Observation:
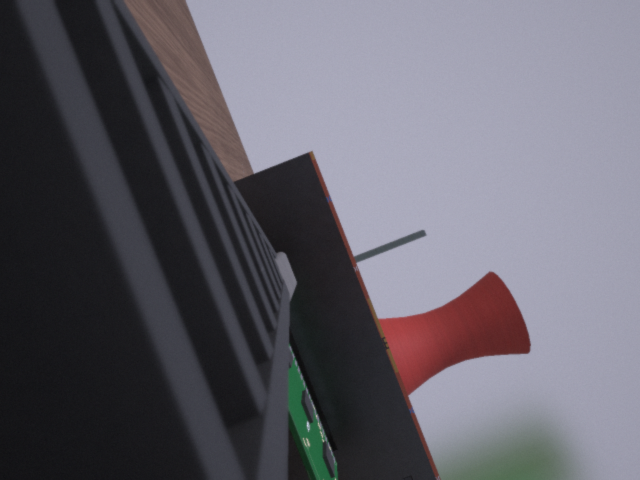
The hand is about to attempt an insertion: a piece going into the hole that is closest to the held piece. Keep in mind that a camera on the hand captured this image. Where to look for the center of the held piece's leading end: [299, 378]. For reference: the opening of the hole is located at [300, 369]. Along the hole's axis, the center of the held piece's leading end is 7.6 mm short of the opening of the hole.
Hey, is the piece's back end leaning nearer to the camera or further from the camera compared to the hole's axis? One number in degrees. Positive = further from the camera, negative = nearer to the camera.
0.0
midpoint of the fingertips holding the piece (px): [304, 397]
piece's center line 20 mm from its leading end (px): [296, 403]
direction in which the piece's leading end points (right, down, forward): [0.00, -0.03, 1.00]
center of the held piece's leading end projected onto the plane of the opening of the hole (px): [301, 370]
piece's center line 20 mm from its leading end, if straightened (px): [296, 403]
